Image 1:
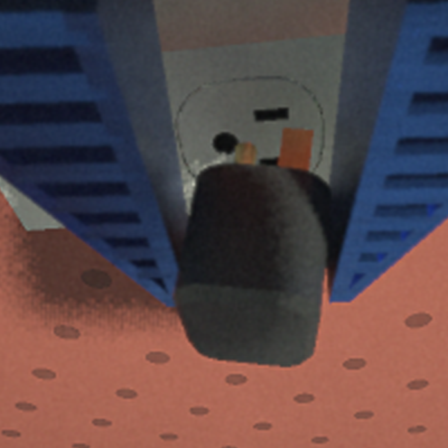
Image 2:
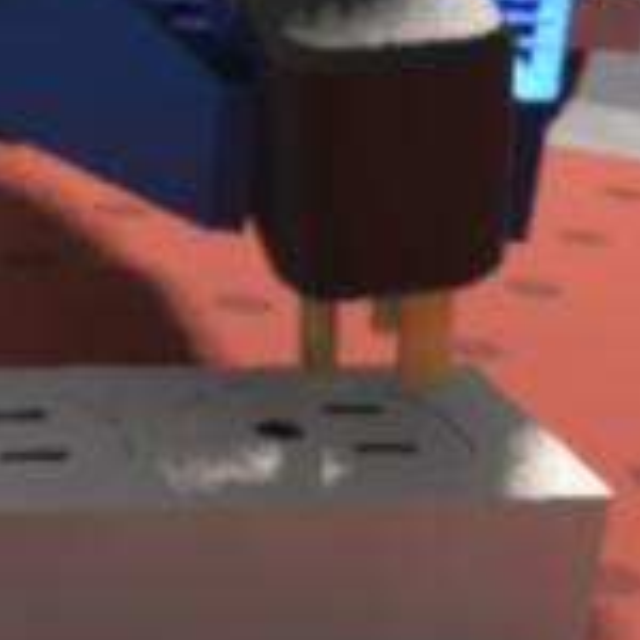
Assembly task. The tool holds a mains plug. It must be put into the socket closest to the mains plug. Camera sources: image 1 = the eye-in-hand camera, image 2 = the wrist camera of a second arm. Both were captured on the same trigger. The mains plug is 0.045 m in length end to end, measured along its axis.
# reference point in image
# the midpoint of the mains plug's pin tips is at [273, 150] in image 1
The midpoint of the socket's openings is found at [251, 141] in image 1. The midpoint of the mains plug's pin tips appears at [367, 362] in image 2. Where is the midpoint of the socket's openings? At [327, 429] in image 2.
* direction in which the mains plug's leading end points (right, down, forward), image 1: [0.12, -0.93, 0.35]
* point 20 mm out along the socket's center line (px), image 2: [344, 263]
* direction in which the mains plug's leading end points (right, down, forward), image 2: [0.01, 0.77, 0.64]
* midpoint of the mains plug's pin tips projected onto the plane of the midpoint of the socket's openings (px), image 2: [361, 419]
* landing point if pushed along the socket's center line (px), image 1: [272, 128]
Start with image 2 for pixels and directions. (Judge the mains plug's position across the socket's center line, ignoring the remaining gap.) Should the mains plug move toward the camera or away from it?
toward
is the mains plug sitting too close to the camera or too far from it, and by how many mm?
too far from the camera, 4.4 mm
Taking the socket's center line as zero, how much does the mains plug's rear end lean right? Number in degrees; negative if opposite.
-5
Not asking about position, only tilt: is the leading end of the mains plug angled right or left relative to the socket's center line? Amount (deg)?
right, 5°
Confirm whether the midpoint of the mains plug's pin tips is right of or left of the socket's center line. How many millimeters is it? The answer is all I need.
right, 3.9 mm
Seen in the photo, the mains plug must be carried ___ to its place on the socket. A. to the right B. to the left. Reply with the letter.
B
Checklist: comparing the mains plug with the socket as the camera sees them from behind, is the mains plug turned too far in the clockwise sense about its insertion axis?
Yes
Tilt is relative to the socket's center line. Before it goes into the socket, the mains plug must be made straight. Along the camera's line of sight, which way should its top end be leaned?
Away from the camera
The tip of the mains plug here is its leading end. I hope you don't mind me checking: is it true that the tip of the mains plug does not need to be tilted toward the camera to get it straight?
No
